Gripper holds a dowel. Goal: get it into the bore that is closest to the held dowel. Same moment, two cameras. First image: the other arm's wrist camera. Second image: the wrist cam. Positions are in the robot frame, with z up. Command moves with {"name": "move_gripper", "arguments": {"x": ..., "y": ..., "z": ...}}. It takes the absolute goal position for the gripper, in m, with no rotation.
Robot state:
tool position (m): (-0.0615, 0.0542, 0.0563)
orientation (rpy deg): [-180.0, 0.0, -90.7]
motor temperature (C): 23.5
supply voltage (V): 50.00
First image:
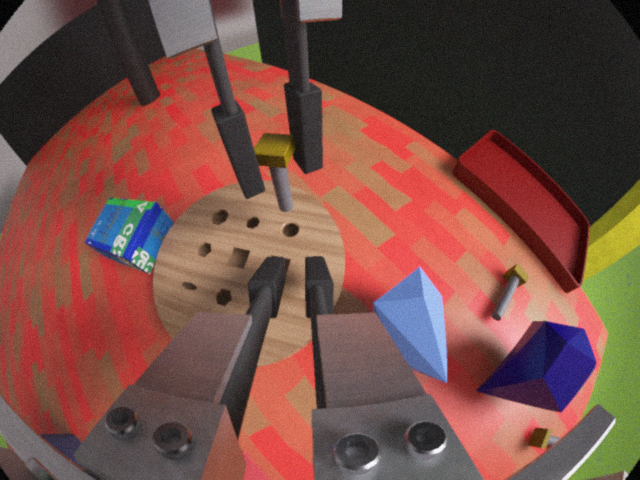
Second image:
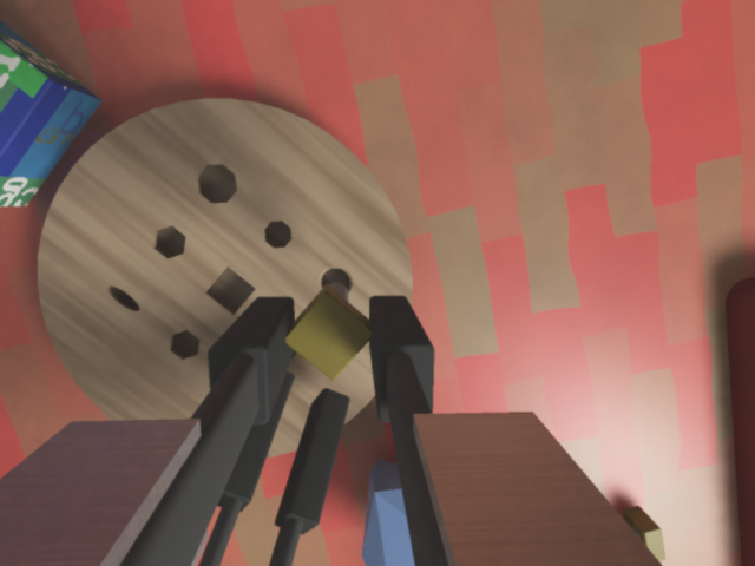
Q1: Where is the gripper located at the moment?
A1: (-0.0615, 0.0542, 0.0563)
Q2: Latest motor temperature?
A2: 23.5 C
